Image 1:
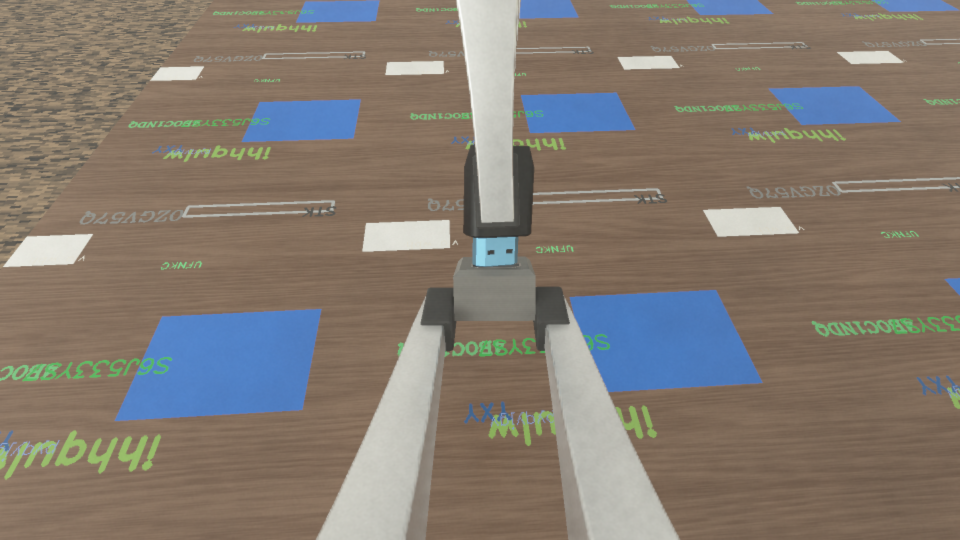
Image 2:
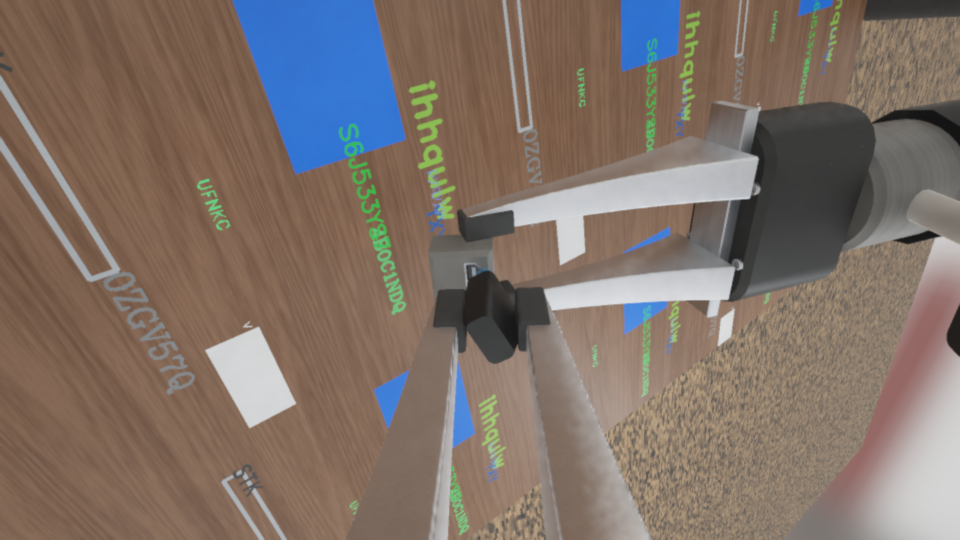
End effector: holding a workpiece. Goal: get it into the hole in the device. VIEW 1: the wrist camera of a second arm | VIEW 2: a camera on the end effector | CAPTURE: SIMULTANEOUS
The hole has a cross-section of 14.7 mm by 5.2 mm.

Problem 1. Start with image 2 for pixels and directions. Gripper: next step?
Tilt the workpiece's back end 2° farther from the camera, pivoting on its tip. Roll it 26° clockwise, as seen from its back end. Shift the workpiece 6 mm left and 1 mm farther from the camera. Then slide it straight in.
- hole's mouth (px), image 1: (495, 265)
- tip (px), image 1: (496, 264)
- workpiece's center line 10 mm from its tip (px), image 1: (497, 231)
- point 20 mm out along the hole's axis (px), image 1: (495, 202)
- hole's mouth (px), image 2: (474, 282)
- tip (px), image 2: (492, 283)
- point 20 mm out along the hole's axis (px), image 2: (472, 313)
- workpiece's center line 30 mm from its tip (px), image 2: (490, 331)
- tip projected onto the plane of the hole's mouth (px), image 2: (492, 281)
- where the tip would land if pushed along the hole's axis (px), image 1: (496, 270)
